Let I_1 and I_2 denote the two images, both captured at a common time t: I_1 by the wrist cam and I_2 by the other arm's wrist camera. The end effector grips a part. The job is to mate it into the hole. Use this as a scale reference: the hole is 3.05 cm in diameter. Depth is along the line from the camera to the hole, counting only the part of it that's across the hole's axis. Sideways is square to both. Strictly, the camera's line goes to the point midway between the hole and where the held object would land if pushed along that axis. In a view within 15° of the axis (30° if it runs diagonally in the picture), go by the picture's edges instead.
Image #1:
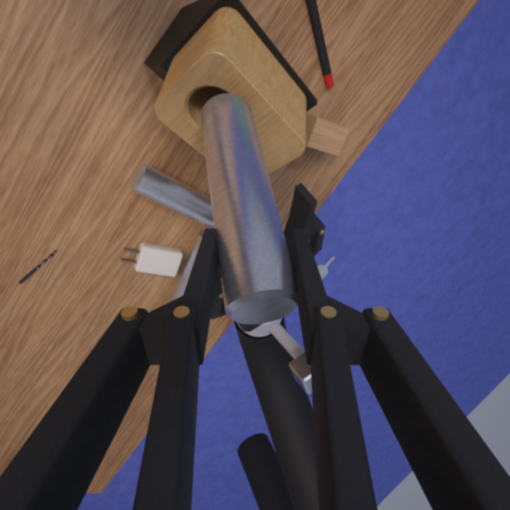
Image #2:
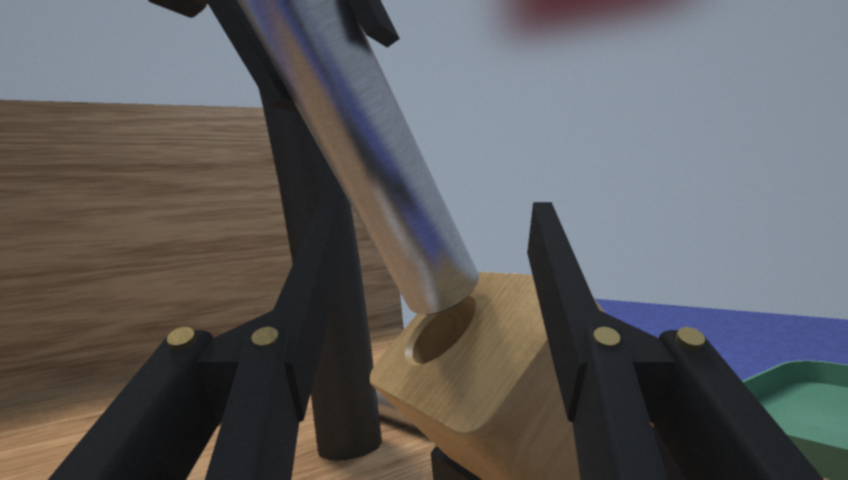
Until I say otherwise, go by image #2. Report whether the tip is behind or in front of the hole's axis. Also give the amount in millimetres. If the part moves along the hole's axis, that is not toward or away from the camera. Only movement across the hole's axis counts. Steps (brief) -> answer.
Image #2: tip at (445, 293), hole at (439, 328)
Image #1: tip at (226, 115), hole at (213, 112)
Let g be the gap along the axis, d the offset away from image #2's camera, and s the offset to the right in image #2
s ≈ 10.7 mm
In image #2 it looks 8.0 mm out along the axis: 0.9 g + 0.43 d - 0.01 s = 8.0
In image #1 it looks -0.9 mm out along the axis: 0.61 g - 0.58 d - 0.54 s = -0.9
Solving: g = 8.7 mm, d = 0.7 mm
=> behind, 0.7 mm
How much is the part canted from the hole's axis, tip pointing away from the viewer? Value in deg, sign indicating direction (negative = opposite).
6
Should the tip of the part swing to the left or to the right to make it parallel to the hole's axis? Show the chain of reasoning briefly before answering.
Tip at (445, 293)
50 mm back along its center line: (385, 177)
If it were straight, that would be at (355, 195)
The difference has a component of 33.4 px to the right
At about 2.91 px/mm, that's 33.4 / 2.91 = 11.5 mm
Its back end leans asin(11.5 / 50) = 13° that way, so its tip points to the left
=> right
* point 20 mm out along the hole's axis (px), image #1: (207, 135)
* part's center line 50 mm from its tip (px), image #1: (238, 179)
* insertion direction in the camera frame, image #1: [0.09, -0.85, 0.52]
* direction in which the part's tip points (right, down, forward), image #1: [-0.17, -0.84, 0.52]
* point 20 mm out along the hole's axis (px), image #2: (405, 292)
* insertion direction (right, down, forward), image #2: [0.63, 0.71, 0.33]
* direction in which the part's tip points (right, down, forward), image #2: [0.41, 0.82, 0.40]
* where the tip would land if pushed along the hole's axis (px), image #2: (459, 308)
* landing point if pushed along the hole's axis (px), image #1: (228, 105)
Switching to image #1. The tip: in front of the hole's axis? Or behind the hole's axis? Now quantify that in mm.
in front, 7.6 mm
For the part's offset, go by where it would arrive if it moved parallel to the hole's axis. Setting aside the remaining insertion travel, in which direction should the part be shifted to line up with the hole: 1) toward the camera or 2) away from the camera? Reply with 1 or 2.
2
